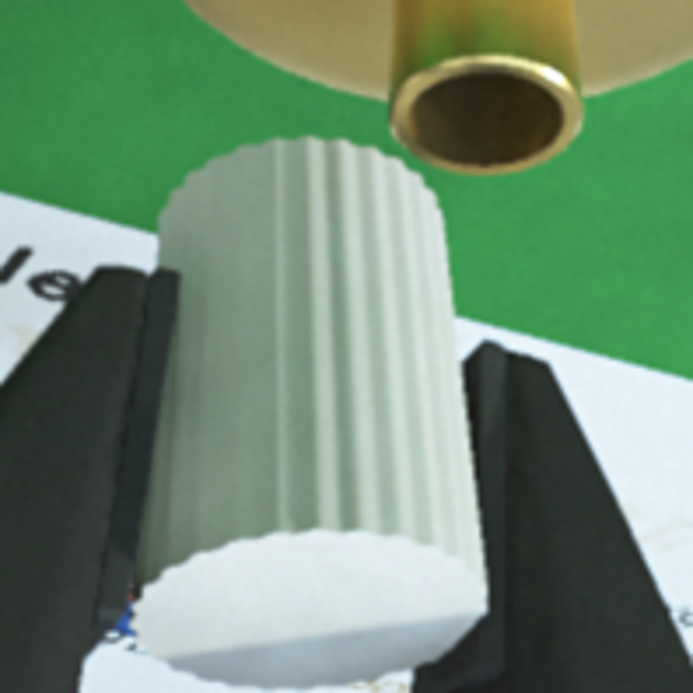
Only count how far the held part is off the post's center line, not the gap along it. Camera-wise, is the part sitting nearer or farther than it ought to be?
farther
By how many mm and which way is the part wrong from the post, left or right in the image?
11 mm left
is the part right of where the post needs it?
no
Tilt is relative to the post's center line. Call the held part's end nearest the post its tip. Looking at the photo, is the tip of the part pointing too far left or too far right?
It's pointing too far left.
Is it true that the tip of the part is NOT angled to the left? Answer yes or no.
no
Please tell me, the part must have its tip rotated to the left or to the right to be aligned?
To the right.
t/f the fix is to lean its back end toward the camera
false
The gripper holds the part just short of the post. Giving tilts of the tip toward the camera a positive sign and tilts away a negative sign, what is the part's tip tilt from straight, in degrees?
-7°
